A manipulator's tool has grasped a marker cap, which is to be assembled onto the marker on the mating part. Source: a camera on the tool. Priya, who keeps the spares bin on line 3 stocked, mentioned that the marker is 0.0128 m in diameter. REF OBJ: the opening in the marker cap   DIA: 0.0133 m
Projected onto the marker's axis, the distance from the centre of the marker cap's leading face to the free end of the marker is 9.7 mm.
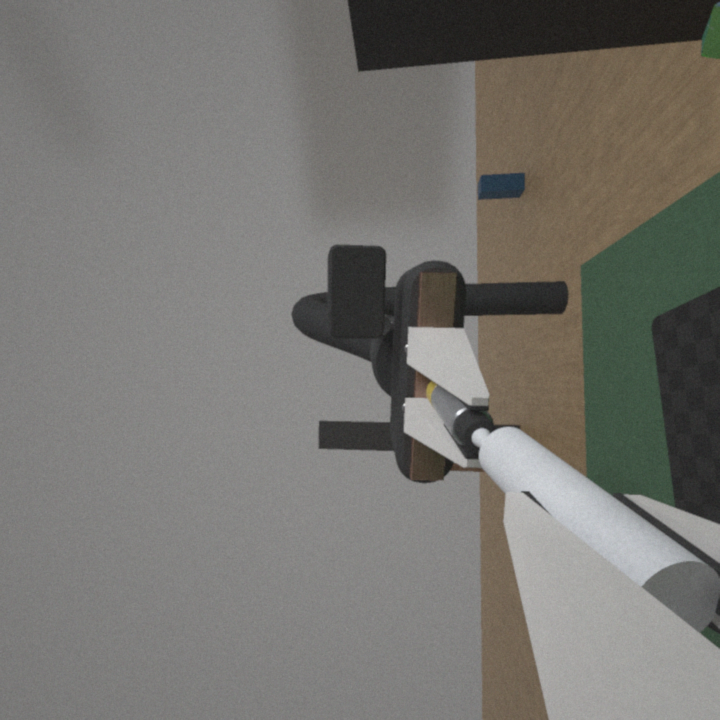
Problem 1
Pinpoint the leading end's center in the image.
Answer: [504, 452]
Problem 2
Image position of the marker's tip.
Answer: [488, 445]
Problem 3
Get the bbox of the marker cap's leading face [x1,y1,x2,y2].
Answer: [478, 426, 530, 477]
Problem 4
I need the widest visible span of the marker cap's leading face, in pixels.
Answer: 55
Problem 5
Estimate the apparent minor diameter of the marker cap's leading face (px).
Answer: 47
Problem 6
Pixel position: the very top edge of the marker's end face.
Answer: [488, 439]
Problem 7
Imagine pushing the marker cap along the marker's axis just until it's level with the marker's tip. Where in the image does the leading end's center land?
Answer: [492, 439]
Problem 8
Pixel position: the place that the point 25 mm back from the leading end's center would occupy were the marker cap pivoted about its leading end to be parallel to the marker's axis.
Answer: [547, 498]
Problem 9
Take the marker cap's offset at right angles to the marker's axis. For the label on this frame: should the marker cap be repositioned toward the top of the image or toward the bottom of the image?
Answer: Bottom
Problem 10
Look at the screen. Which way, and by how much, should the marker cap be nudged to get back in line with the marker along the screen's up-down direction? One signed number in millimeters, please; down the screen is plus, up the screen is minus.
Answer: +1.9 mm
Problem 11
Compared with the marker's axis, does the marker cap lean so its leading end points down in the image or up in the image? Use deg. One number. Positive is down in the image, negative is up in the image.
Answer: -3
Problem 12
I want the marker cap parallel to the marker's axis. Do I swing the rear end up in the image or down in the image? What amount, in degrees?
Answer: 3 degrees up
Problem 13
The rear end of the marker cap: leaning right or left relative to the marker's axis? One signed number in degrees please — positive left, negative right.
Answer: -7
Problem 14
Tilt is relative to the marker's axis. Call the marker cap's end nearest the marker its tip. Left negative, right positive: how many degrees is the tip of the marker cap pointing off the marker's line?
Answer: -7°
